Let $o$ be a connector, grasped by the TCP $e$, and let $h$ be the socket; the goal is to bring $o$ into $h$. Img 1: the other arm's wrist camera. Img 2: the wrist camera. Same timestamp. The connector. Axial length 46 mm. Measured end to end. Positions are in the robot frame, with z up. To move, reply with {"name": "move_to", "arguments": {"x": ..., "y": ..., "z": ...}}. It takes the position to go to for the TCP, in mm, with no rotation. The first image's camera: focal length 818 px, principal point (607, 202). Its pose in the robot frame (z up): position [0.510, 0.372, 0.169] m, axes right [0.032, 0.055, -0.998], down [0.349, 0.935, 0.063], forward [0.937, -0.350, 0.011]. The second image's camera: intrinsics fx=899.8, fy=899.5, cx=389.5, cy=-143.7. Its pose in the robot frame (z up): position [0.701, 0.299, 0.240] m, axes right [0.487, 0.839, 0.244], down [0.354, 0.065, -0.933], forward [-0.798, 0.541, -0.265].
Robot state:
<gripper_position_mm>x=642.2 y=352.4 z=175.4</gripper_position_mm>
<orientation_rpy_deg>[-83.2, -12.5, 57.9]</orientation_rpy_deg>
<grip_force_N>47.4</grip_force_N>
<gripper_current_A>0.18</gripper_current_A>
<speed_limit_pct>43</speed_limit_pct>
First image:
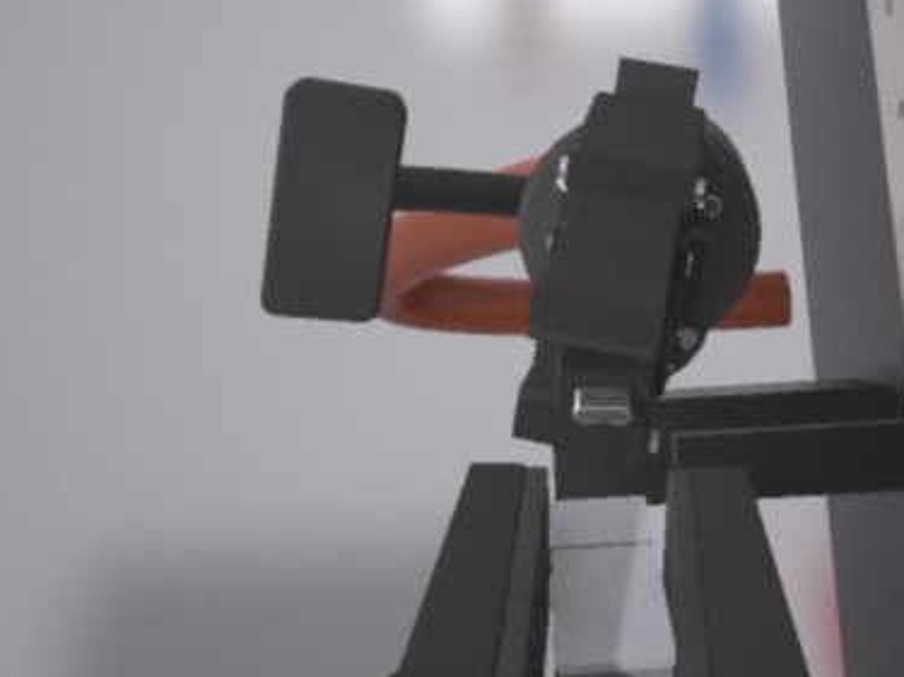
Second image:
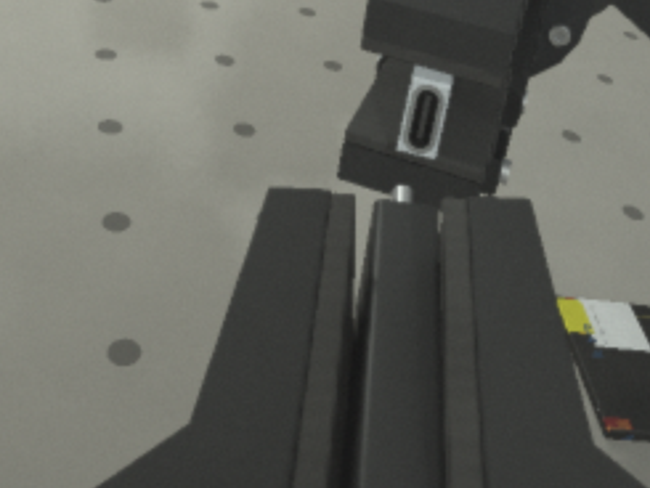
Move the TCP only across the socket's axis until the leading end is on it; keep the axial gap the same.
{"name": "move_to", "arguments": {"x": 642.3, "y": 352.9, "z": 177.8}}
